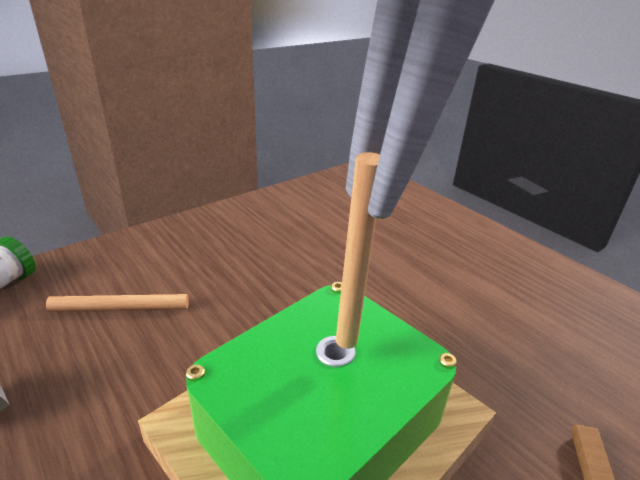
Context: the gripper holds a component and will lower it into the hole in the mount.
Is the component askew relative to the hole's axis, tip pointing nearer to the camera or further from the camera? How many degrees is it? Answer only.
2.4° further

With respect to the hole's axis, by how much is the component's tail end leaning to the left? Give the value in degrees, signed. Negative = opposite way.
-1.2

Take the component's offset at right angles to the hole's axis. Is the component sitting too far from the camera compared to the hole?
No

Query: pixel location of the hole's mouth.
(335, 349)

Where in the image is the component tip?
(346, 340)

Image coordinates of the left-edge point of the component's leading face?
(335, 339)

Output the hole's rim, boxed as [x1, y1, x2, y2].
[324, 341, 347, 358]

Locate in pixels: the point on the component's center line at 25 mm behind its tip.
(353, 288)

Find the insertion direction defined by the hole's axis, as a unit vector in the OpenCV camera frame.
[-0.04, 0.84, 0.55]

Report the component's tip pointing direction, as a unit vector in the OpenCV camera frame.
[-0.06, 0.81, 0.58]

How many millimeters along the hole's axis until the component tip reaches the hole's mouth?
8.8 mm

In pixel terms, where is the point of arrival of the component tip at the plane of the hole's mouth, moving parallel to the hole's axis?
(345, 357)

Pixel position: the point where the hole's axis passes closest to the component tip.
(337, 332)
